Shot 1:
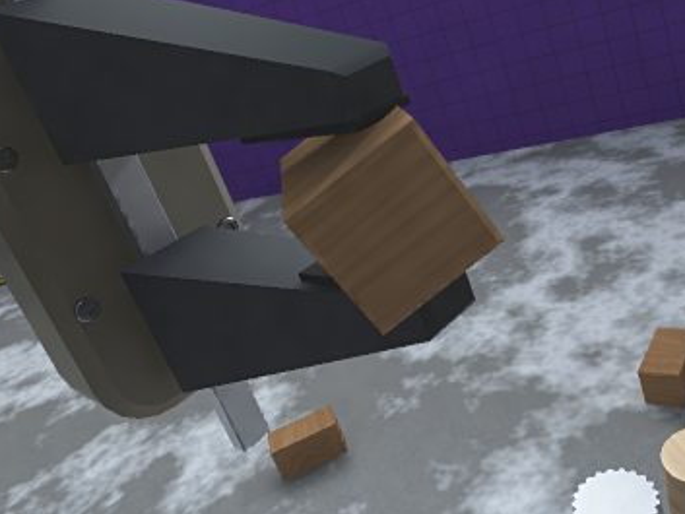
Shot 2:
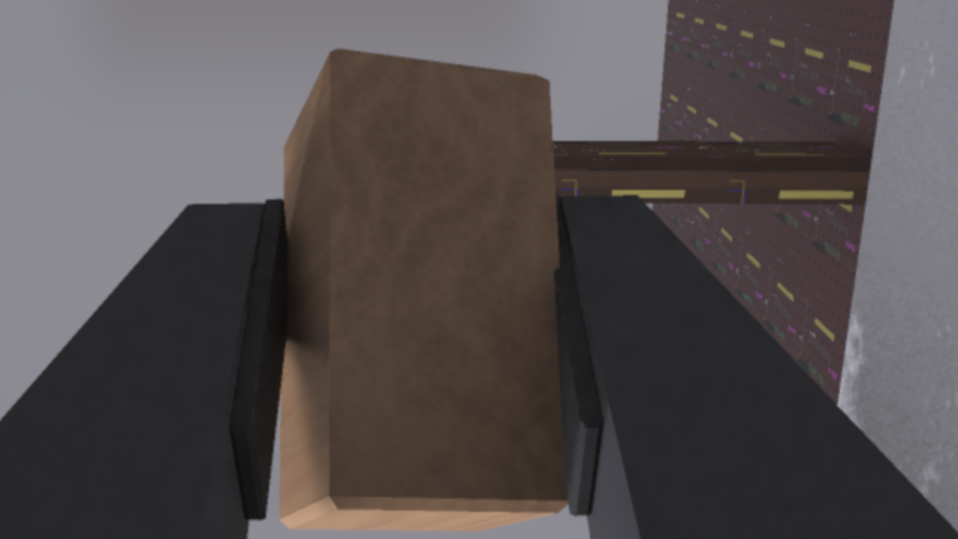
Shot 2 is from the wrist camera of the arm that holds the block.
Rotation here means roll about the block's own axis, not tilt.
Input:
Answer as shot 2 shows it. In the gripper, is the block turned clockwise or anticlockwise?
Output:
clockwise
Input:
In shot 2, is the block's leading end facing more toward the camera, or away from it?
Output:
away
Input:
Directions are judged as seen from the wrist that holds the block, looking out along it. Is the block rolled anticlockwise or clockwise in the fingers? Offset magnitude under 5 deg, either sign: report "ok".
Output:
clockwise
